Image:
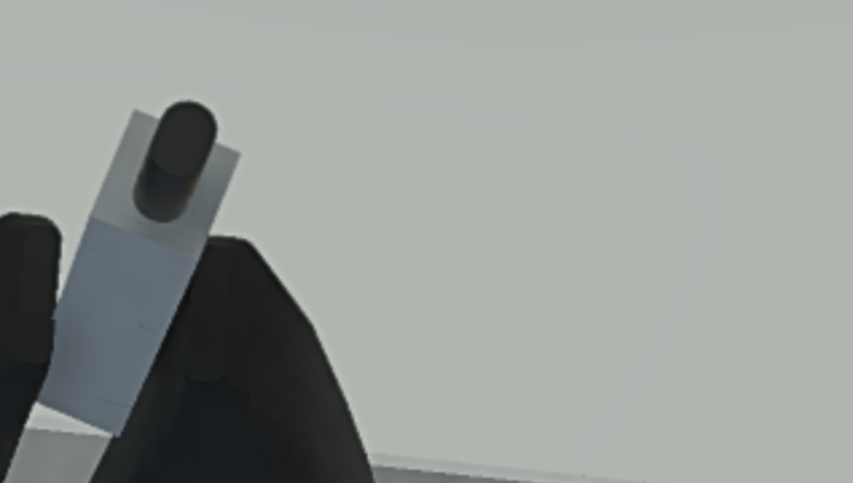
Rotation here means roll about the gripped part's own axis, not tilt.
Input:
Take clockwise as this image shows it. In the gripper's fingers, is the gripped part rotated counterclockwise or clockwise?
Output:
clockwise
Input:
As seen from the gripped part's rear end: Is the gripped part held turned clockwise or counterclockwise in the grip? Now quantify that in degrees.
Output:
counterclockwise, 17°
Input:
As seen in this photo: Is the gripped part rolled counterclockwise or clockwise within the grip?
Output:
clockwise
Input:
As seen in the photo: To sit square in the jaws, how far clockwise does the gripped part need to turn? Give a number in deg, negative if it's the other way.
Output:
-17
